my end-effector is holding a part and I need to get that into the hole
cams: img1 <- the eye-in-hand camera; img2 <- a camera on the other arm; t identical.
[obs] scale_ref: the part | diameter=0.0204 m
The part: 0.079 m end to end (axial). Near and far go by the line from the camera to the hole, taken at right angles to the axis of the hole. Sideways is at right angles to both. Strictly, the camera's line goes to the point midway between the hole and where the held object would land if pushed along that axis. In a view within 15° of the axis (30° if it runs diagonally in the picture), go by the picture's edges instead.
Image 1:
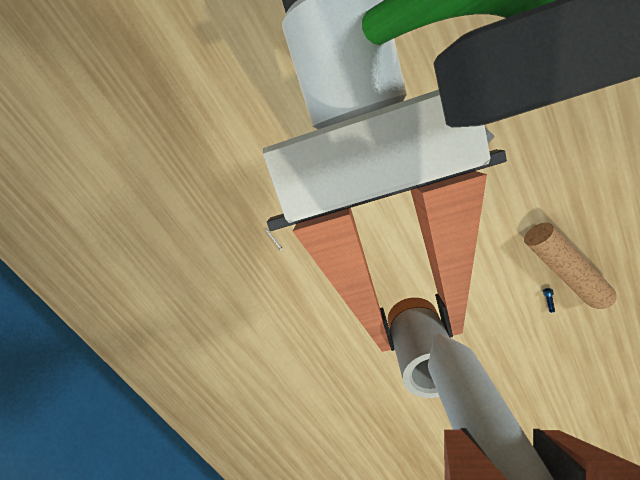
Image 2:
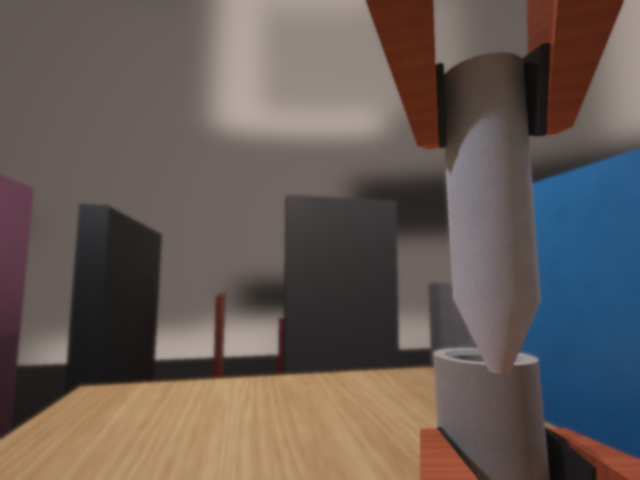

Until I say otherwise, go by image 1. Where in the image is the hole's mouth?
(433, 376)
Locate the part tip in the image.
(438, 337)
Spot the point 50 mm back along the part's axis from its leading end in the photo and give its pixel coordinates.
(484, 426)
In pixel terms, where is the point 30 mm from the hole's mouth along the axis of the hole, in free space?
(453, 430)
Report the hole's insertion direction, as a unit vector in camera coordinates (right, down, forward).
[0.01, -0.42, 0.91]
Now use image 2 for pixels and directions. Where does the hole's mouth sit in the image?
(482, 355)
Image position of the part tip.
(499, 370)
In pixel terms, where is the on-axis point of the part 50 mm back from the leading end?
(487, 180)
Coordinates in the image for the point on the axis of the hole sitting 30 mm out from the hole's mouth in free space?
(476, 264)
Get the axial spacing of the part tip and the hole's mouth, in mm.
0.4 mm
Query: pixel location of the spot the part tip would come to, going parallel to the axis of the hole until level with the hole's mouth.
(499, 372)
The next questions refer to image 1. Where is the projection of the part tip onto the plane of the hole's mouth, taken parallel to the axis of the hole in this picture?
(438, 337)
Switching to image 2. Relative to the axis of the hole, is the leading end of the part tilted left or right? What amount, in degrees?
left, 1 deg
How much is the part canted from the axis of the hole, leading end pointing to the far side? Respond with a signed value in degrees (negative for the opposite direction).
5
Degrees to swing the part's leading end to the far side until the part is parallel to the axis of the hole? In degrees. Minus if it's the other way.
-5
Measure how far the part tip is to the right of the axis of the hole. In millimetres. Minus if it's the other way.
4.0
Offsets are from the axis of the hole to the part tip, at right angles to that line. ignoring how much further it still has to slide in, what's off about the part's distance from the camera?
it's too close
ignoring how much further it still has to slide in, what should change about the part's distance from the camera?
make it farther
